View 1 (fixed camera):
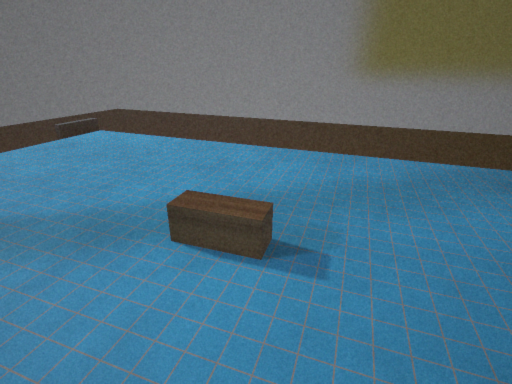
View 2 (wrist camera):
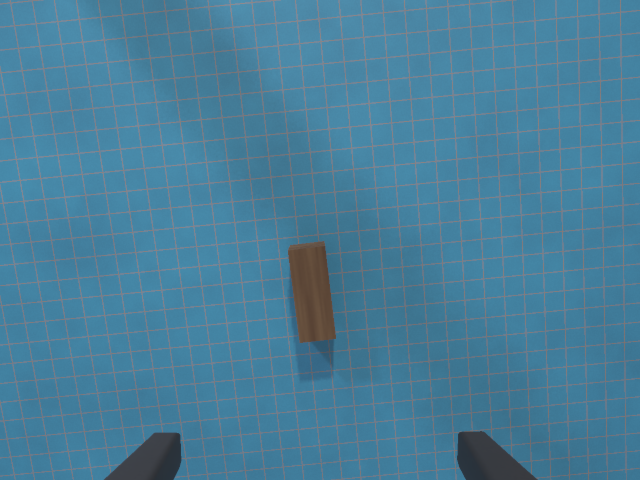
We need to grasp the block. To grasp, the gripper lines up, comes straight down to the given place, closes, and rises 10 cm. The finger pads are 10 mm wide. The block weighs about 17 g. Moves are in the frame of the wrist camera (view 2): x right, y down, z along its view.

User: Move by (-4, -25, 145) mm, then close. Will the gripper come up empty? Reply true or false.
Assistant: false

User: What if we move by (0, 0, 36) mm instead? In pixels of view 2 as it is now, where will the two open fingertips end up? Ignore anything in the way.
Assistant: (215, 397) and (423, 396)

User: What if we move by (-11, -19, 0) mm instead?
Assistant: (137, 375) and (413, 374)

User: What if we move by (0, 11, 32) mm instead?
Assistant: (212, 435) and (426, 435)

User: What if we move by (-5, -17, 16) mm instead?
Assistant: (182, 364) and (424, 363)
